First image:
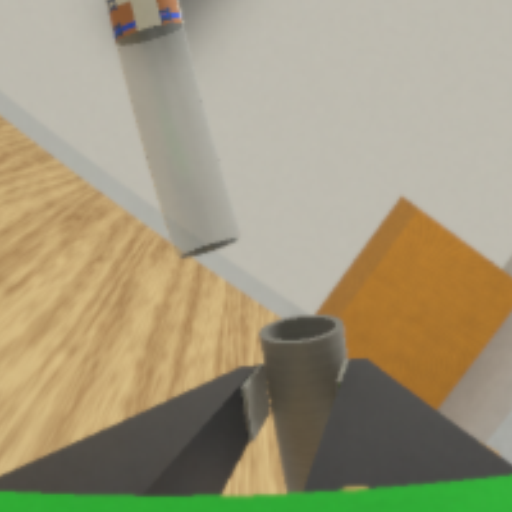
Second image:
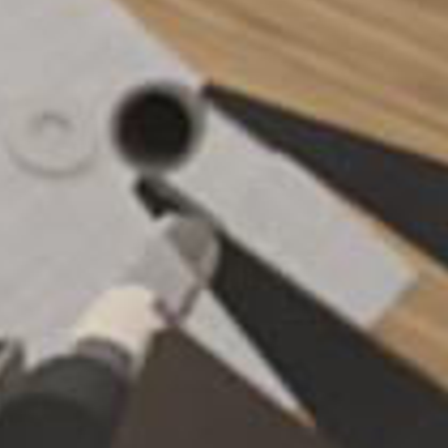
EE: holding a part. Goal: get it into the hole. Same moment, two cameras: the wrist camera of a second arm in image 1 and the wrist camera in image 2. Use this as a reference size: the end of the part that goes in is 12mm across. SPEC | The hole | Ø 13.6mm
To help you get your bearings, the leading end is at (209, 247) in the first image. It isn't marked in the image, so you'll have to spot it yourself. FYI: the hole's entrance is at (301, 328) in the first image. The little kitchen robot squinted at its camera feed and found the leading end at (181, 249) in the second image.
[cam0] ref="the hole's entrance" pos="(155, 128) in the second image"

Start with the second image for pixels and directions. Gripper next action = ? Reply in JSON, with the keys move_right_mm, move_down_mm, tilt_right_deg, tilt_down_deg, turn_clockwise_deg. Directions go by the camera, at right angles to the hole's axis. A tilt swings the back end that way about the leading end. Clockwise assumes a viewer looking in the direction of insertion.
{"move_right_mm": -5.3, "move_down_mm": -18.2, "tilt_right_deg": 8, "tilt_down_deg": -8, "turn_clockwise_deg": 0}
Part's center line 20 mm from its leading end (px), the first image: (175, 134)
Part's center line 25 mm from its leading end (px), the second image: (150, 298)
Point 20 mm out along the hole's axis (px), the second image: (147, 134)
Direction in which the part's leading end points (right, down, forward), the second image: [0.01, -0.15, 0.99]
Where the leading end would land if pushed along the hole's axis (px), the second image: (186, 232)
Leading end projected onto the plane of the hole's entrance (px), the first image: (226, 359)
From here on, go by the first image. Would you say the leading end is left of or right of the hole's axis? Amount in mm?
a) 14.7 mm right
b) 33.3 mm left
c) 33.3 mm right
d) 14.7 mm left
d
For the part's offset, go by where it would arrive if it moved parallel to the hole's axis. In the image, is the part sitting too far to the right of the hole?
No
